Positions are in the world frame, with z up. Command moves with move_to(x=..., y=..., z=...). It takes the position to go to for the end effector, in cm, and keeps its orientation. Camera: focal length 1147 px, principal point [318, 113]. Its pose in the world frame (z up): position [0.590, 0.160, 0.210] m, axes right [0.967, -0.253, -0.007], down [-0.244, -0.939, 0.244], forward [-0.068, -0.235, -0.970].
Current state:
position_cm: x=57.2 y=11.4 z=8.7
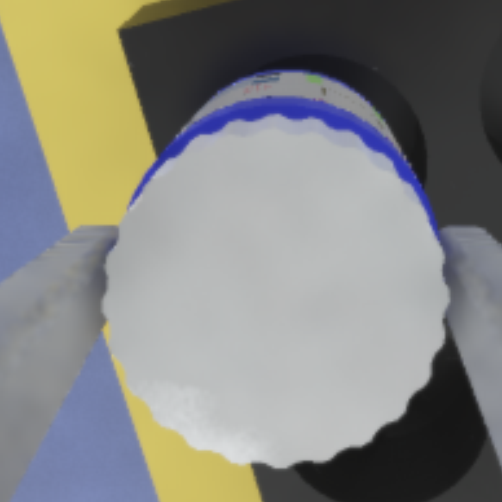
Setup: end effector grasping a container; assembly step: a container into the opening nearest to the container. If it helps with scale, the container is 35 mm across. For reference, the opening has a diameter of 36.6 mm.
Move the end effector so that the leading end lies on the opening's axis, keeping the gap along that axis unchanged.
move_to(x=57.6, y=11.3, z=8.7)

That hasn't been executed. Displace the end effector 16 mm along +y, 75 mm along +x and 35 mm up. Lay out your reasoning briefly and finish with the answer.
Now at x=57.2 y=11.4 z=8.7
Move by x=7.5 y=1.6 z=3.5
x: 57.2 + 7.5 = 64.7
y: 11.4 + 1.6 = 13.0
z: 8.7 + 3.5 = 12.2
Answer: move_to(x=64.7, y=13.0, z=12.2)
